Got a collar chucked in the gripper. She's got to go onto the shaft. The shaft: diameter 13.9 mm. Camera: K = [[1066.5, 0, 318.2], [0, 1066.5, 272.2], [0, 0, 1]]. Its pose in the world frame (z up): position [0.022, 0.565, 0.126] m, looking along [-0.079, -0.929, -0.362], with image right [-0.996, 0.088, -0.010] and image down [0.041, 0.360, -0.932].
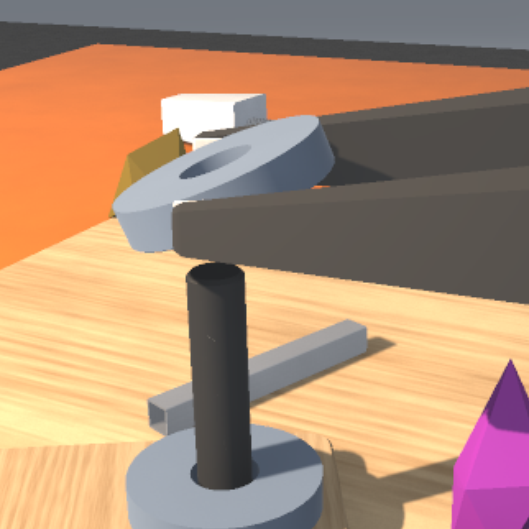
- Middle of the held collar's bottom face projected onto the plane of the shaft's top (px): (235, 275)
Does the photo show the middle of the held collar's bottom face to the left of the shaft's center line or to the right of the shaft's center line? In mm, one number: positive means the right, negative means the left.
+4.7
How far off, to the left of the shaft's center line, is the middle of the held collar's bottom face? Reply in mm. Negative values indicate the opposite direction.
-4.7
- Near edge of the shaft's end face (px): (215, 280)
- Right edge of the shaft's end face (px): (240, 269)
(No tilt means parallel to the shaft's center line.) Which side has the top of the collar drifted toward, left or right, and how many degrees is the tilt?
Left, 21°
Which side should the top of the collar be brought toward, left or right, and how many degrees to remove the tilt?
Right, 21°
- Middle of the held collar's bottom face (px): (232, 201)
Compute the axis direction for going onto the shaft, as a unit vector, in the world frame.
[0.00, 0.00, -1.00]
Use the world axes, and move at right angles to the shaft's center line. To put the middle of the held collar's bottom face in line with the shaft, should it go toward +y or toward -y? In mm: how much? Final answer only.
3.8 mm -y
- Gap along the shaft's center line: 18.2 mm
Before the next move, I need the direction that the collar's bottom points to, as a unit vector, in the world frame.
[-0.36, 0.05, -0.93]
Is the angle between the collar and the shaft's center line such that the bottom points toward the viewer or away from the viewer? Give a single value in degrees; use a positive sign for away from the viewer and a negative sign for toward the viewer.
-4
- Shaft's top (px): (215, 270)
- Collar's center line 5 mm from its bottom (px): (223, 181)
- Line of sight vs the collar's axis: 77 degrees
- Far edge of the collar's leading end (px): (232, 176)
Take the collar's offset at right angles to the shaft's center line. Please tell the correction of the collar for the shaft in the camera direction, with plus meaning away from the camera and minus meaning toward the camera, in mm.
+3.8 mm
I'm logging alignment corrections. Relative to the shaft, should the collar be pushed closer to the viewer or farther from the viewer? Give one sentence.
It should be pushed farther from the viewer.
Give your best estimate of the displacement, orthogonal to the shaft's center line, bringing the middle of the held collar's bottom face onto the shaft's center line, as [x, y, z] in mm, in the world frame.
[4.8, -3.8, 0.0]
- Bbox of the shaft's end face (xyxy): [189, 261, 240, 280]
